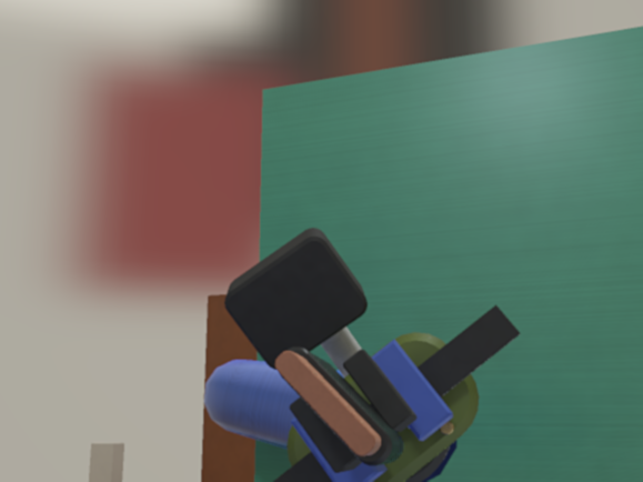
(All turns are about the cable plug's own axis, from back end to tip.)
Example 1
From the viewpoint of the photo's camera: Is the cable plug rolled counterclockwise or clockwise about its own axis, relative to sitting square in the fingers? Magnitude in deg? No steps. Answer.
8° counterclockwise

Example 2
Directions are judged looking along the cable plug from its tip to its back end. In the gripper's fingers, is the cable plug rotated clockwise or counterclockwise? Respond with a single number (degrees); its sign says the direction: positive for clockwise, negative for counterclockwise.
-8

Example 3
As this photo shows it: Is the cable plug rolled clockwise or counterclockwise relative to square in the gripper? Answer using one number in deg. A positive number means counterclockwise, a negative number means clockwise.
8

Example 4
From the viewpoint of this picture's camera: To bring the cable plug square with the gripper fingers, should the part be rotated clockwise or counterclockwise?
clockwise
